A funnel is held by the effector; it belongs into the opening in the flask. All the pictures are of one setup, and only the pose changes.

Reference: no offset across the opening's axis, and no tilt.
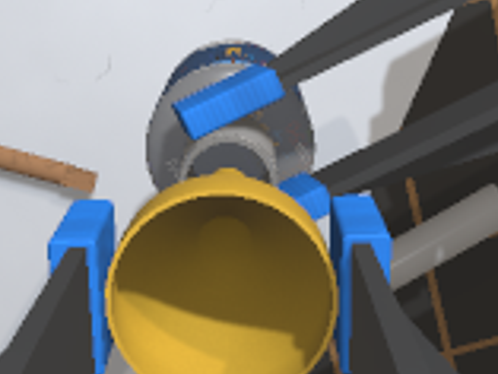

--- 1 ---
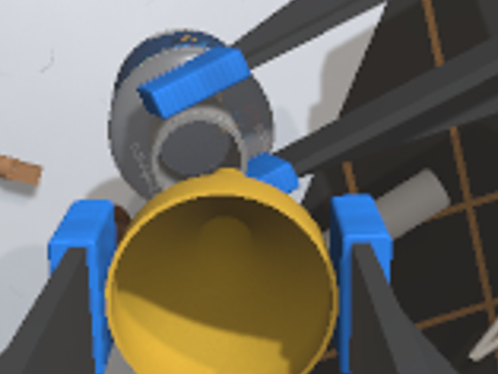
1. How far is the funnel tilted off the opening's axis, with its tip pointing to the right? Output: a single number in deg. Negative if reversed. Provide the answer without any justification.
5
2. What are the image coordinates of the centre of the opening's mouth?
(199, 162)
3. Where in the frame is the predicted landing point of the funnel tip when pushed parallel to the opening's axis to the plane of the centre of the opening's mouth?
(223, 176)

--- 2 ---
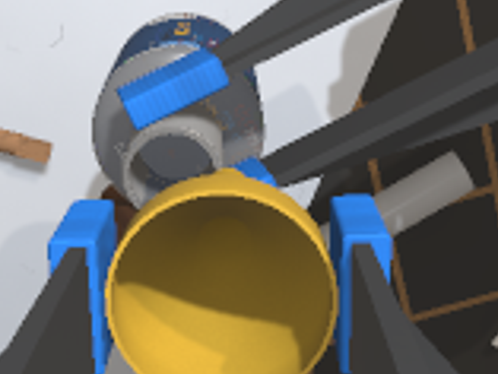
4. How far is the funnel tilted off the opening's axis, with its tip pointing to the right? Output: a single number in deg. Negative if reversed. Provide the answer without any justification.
1
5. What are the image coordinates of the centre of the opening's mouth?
(172, 176)
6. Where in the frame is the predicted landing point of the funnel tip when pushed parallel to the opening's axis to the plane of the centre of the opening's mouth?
(227, 187)

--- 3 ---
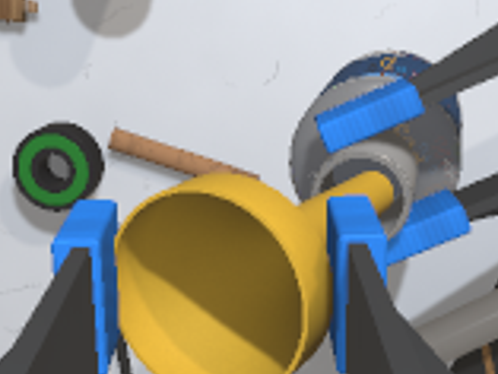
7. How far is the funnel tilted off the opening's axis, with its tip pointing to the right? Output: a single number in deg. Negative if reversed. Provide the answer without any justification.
16
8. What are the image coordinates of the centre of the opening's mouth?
(360, 199)
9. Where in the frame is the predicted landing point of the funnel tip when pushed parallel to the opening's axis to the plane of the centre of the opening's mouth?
(375, 183)

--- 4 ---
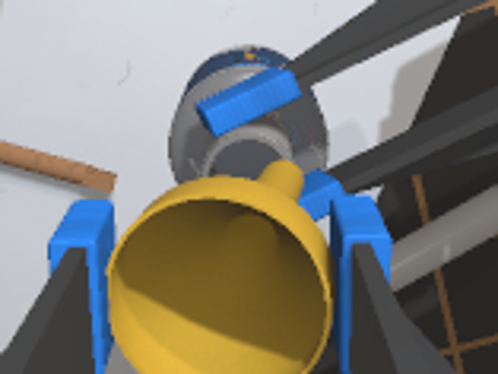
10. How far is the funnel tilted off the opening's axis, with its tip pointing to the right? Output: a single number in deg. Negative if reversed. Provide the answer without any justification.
10
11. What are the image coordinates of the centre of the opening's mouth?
(248, 179)
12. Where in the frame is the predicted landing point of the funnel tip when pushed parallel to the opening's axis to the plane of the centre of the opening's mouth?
(279, 162)

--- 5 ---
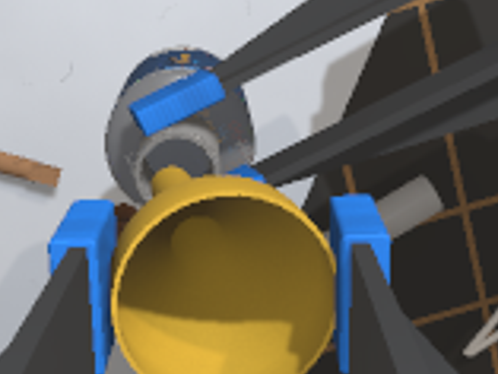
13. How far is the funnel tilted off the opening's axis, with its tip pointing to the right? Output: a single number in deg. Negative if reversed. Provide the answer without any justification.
-8
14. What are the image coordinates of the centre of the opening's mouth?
(177, 175)
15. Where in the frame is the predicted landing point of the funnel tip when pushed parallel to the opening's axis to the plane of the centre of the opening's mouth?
(175, 150)

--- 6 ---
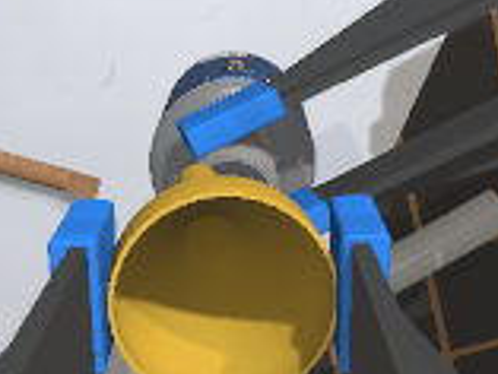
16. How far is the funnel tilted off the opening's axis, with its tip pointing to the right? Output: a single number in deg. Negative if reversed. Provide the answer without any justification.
-6
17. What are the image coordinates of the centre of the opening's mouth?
(231, 202)
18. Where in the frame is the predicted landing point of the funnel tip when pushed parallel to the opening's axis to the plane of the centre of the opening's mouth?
(198, 178)

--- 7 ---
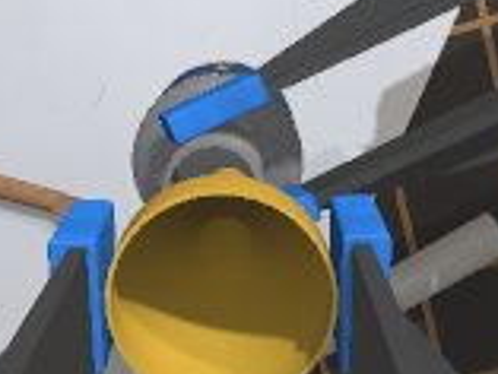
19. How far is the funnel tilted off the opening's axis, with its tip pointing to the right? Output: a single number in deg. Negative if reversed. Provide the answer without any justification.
0
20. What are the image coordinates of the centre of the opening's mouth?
(212, 189)
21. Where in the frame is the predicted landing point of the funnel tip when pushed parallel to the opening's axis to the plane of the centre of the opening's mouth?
(227, 188)
